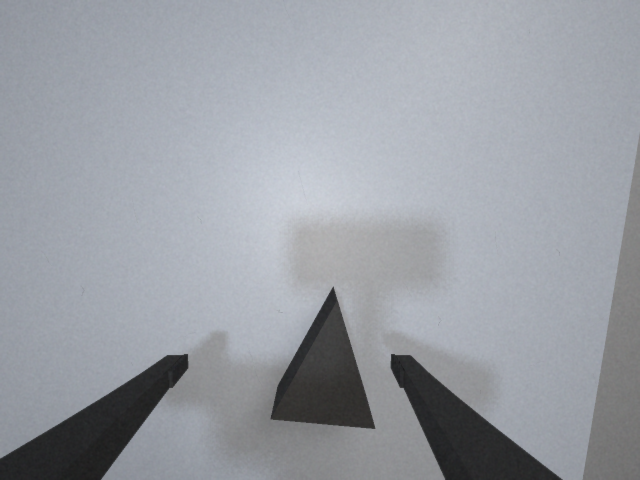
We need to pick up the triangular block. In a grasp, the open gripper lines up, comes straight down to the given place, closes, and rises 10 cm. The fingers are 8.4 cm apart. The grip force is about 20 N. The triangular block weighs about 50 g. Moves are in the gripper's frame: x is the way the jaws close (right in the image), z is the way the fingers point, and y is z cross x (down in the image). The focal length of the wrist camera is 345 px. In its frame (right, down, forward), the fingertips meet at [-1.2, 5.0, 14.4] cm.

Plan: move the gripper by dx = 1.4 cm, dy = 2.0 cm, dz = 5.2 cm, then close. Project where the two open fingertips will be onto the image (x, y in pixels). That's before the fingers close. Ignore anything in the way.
[246, 354] and [393, 354]

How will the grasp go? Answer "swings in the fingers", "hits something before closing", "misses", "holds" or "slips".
holds

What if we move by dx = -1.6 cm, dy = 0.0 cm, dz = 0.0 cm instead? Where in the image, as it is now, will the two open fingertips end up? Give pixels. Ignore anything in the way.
[148, 360] and [351, 360]
